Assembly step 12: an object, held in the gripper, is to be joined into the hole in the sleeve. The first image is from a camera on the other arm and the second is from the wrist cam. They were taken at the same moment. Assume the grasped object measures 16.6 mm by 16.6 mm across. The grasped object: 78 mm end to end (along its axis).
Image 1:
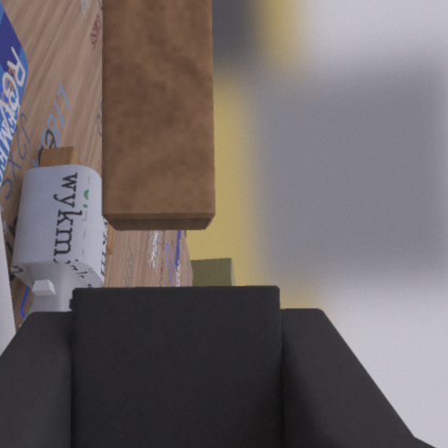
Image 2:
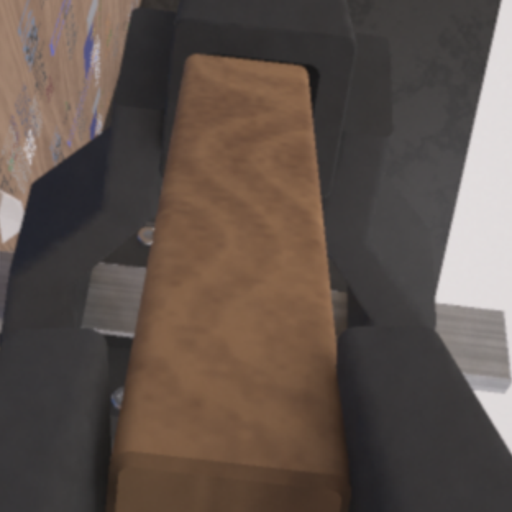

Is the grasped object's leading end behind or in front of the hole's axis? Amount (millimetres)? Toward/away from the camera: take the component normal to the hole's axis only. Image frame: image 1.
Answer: 3.8 mm behind

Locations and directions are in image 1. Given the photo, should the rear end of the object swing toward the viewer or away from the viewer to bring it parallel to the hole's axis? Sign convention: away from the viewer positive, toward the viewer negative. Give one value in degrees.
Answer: 0

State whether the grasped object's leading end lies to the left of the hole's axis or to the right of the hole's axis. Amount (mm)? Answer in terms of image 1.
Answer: 2.4 mm left

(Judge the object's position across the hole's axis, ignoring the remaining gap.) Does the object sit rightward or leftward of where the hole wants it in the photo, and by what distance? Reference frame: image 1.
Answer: Leftward, 2.4 mm
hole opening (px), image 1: [175, 287]
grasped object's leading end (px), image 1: [159, 225]
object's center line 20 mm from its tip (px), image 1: [158, 101]
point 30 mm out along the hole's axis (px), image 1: [173, 91]
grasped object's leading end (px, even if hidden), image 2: [240, 114]
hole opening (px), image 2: [254, 113]
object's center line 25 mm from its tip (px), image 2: [236, 200]
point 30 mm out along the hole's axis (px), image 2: [253, 211]
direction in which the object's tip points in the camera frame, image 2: [0.06, -0.44, 0.90]
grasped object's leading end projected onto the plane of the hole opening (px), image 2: [241, 87]
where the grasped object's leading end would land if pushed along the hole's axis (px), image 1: [160, 288]

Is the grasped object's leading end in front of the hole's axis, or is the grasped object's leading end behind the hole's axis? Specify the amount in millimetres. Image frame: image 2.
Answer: 4.0 mm in front

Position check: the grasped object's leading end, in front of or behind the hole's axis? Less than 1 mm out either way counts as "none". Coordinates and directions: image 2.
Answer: in front
